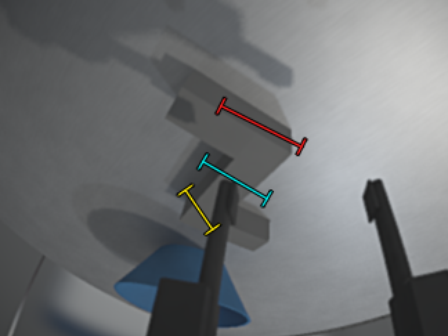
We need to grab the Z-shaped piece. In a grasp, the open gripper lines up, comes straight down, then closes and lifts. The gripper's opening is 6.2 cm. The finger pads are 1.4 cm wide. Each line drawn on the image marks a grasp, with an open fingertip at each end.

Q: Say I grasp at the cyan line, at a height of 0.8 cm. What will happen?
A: It's held firmly, and lifts cleanly.
